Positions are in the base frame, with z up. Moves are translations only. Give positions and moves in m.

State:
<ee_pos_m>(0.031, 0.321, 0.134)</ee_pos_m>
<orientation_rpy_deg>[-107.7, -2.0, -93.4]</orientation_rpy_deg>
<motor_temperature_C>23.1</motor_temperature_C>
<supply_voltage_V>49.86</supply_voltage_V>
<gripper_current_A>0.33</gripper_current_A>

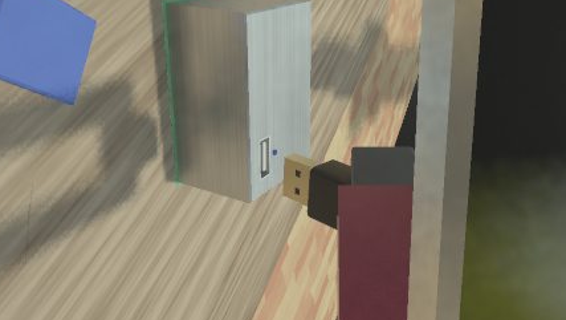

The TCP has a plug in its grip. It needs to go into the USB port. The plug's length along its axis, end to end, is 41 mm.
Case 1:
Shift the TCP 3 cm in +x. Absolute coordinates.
(0.061, 0.321, 0.134)
